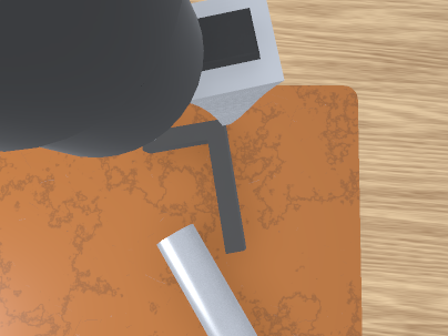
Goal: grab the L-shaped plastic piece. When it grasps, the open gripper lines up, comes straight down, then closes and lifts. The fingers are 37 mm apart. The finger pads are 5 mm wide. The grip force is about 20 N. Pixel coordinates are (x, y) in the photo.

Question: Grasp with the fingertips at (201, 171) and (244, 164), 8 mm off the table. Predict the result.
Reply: It's held firmly, and lifts cleanly.
